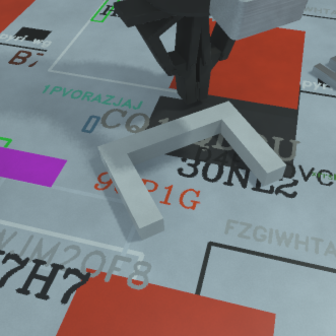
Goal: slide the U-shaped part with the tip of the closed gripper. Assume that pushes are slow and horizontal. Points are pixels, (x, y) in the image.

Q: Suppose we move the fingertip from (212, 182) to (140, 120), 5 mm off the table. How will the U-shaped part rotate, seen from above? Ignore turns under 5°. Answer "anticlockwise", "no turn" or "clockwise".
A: no turn
